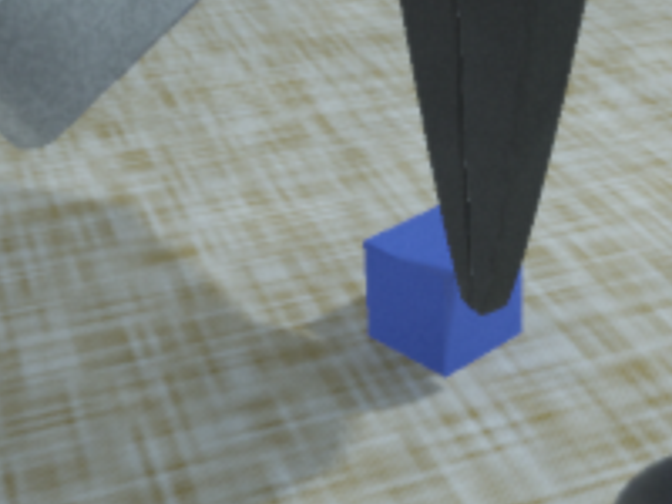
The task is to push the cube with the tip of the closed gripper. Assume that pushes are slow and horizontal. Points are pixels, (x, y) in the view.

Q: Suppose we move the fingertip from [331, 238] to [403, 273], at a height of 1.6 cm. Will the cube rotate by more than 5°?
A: Yes

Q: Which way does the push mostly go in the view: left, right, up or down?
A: right
